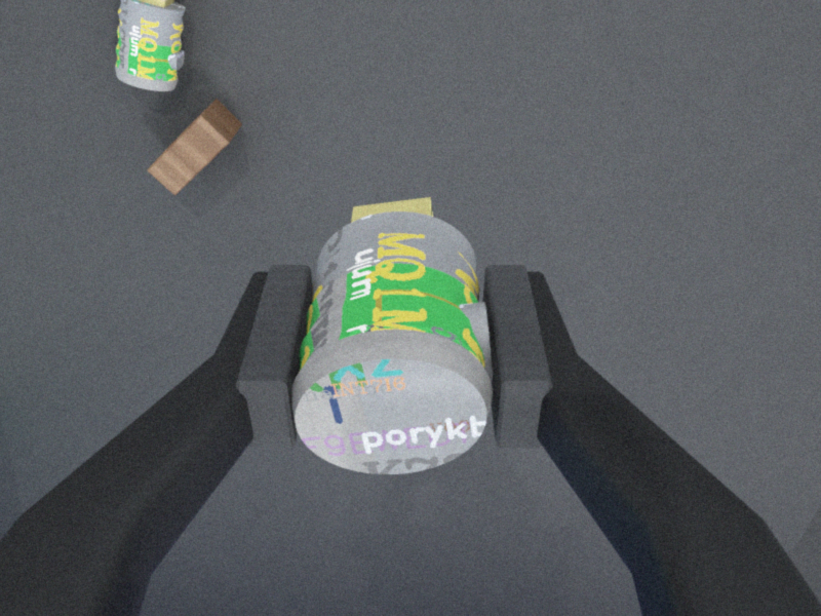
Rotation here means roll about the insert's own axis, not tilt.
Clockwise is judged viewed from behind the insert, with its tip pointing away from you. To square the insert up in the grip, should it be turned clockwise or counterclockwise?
Clockwise
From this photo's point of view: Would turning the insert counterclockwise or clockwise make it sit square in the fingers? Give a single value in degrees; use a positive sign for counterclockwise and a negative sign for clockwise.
-7.9
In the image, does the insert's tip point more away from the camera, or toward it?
Away
